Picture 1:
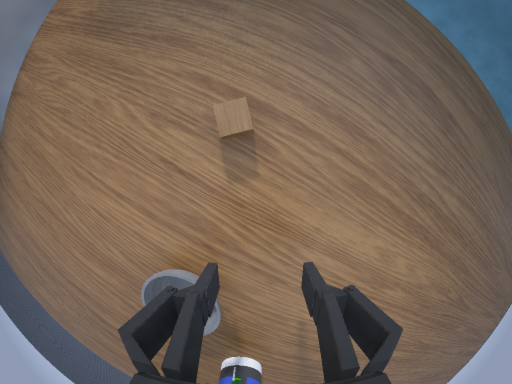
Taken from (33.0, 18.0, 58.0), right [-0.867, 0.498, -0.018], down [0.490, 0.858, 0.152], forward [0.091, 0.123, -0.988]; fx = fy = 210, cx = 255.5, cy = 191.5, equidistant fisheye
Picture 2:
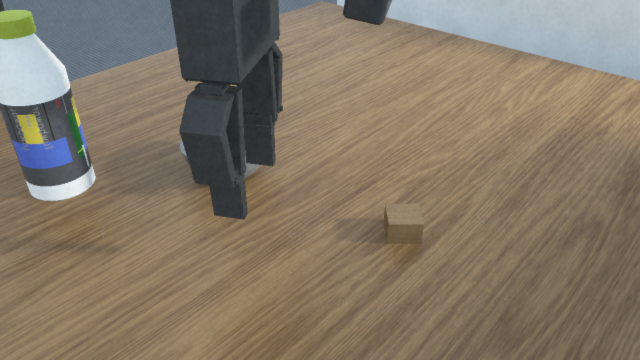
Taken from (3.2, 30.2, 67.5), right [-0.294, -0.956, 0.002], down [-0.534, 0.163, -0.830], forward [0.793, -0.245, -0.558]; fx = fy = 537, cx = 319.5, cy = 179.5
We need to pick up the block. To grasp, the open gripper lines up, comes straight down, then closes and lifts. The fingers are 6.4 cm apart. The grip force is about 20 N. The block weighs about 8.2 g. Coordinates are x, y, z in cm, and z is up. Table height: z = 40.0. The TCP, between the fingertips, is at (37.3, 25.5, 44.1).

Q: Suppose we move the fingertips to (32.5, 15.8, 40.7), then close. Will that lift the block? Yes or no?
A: Yes

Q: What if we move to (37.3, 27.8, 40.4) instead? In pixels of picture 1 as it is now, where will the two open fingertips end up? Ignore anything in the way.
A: (238, 273) and (305, 272)
